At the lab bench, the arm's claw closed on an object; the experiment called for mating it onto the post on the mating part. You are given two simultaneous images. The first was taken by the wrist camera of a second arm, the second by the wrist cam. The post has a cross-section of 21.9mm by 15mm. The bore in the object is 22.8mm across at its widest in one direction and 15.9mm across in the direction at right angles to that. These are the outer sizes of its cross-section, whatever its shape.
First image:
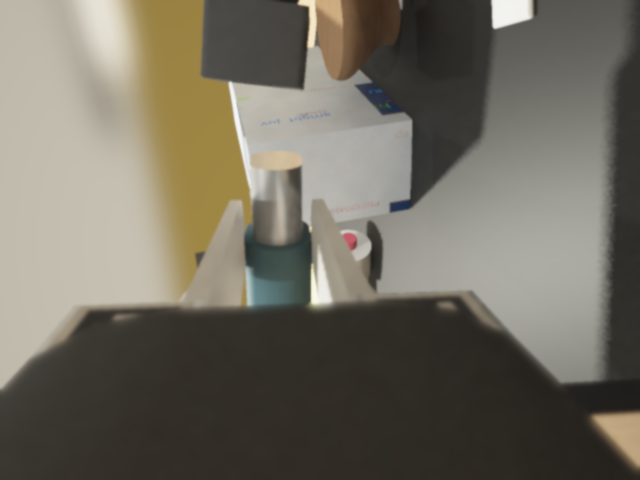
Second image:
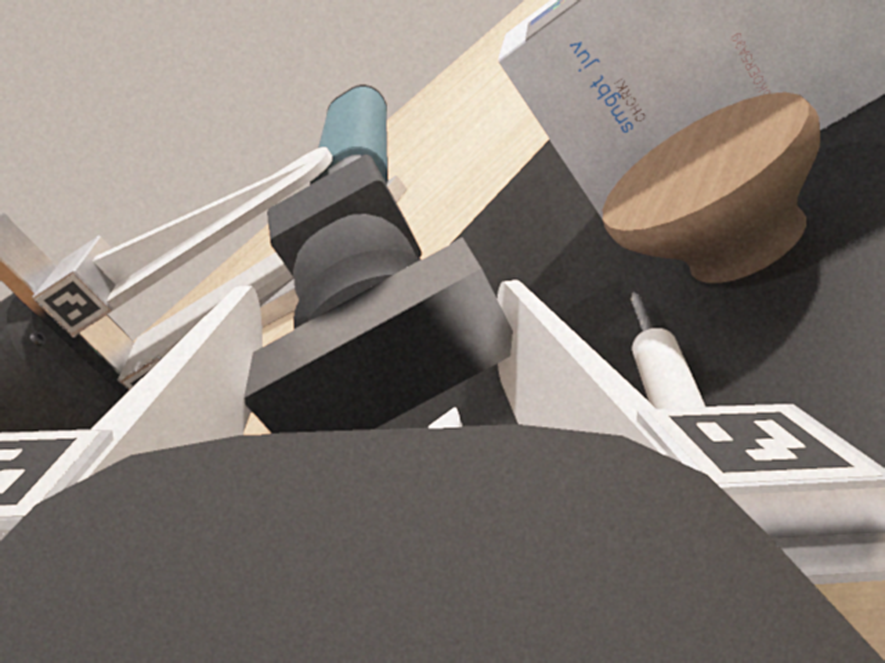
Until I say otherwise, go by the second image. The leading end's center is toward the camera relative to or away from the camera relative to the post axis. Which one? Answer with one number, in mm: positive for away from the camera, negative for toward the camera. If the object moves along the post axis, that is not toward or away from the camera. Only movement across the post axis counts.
-4.6
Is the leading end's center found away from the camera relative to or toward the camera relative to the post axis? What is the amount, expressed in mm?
toward, 4.6 mm
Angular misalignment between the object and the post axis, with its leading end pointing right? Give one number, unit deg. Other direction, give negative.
-10
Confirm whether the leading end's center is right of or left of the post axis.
left
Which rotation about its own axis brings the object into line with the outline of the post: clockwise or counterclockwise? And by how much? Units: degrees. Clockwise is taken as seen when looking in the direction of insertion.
counterclockwise, 5 degrees
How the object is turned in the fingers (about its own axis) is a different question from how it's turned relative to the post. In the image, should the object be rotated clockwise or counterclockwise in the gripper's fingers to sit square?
clockwise
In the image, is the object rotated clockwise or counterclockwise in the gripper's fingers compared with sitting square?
counterclockwise
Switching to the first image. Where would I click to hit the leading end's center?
(257, 84)
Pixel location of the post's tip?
(275, 159)
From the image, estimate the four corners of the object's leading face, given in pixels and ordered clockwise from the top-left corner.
(198, 77), (302, 88), (304, 90), (221, 81)
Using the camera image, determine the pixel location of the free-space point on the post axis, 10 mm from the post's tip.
(274, 125)
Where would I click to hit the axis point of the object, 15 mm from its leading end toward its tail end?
(261, 26)
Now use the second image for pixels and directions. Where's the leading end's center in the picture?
(339, 218)
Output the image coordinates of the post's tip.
(346, 207)
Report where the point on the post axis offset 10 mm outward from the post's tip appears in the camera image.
(344, 219)
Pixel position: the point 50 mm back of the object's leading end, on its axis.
(367, 309)
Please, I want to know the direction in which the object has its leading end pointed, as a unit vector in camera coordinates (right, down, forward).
[-0.24, -0.53, 0.81]
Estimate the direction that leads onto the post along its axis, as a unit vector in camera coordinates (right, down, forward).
[-0.07, -0.52, 0.85]
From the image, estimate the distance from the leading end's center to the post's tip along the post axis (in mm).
20.8 mm
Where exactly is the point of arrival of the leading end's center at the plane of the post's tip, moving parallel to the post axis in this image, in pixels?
(343, 192)
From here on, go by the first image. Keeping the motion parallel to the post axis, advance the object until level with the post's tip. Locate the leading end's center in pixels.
(260, 158)
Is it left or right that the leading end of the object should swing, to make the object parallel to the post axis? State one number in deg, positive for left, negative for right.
-7
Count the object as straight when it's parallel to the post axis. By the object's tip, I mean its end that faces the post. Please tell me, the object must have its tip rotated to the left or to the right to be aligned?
To the right.
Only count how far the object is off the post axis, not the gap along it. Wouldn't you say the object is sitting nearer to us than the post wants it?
No
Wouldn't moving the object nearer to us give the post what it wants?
Yes
